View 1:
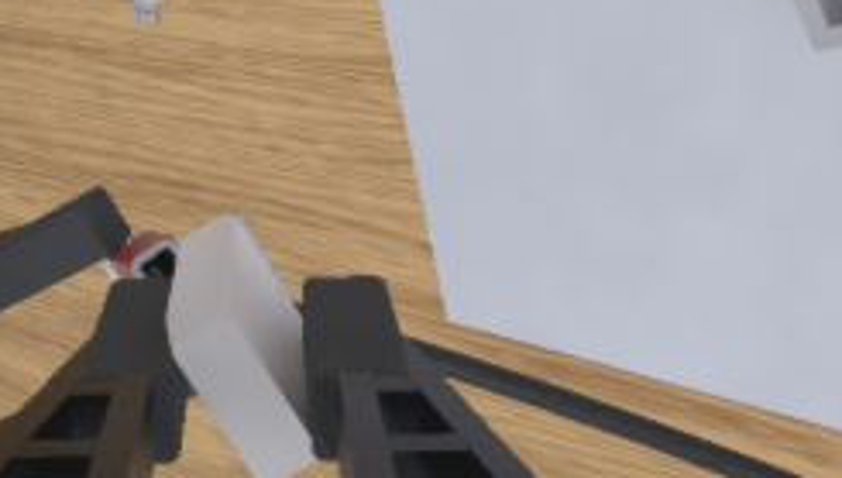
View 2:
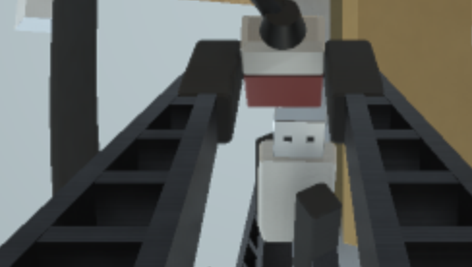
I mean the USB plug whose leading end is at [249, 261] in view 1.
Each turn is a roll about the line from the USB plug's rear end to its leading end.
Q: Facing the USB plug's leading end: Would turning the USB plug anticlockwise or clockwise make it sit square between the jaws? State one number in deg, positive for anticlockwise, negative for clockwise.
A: +31
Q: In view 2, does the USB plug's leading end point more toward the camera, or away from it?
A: toward
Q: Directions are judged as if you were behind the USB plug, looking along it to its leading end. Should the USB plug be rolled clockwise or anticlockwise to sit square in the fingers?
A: clockwise
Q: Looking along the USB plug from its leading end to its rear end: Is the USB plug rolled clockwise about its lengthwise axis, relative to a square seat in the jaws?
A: yes
